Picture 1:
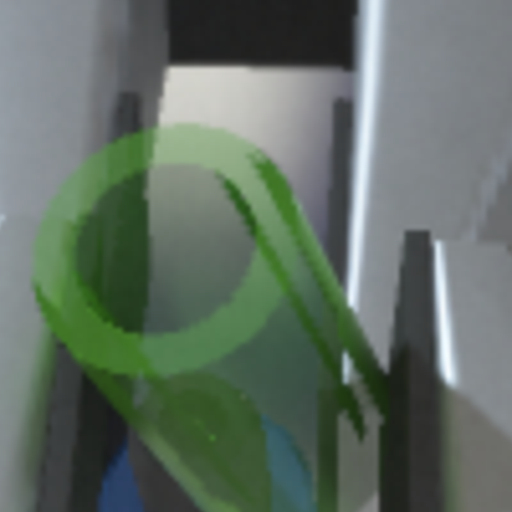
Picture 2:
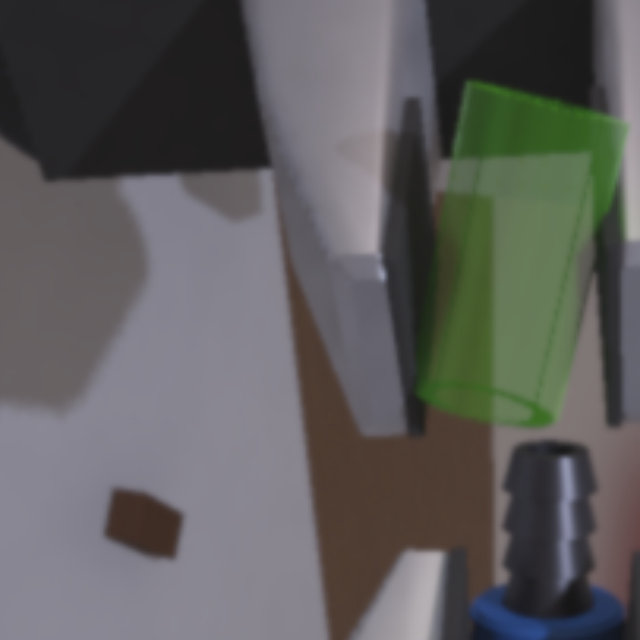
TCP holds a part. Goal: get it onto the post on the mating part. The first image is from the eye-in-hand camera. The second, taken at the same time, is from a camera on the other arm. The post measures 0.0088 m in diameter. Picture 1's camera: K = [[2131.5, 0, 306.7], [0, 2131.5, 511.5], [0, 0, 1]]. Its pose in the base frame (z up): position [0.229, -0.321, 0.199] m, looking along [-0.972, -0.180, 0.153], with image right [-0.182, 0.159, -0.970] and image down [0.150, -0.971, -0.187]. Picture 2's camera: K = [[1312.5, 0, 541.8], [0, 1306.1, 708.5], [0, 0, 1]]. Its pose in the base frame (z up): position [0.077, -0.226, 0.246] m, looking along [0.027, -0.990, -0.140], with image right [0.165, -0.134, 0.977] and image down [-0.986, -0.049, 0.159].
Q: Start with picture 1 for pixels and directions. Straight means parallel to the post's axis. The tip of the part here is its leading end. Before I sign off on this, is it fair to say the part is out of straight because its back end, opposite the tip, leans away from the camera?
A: Yes

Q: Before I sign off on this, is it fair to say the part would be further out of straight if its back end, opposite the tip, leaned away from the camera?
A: Yes

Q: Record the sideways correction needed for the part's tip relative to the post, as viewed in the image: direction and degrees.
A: Left, 12°

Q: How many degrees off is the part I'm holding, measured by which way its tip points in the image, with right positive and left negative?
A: 12°

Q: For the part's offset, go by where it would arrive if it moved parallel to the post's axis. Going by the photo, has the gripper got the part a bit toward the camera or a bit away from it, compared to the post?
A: A bit toward the camera, 3.0 mm.

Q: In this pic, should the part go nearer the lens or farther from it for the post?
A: Farther
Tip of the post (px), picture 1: [193, 423]
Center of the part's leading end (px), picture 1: [289, 436]
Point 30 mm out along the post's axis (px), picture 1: [150, 201]
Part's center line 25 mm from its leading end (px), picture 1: [164, 248]
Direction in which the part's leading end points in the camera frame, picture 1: [0.23, 0.33, 0.92]
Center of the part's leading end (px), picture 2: [484, 403]
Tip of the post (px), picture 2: [550, 449]
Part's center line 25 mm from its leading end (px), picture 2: [548, 104]
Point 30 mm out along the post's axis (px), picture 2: [556, 75]
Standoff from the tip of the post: 3.5 mm
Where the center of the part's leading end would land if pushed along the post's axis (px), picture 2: [484, 442]
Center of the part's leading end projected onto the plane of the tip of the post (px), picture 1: [290, 456]

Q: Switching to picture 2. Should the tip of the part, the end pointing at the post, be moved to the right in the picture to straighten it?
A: Yes

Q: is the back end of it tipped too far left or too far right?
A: right

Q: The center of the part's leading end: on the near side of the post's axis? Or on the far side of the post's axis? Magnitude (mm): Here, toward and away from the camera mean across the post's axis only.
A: Far side, 2.1 mm
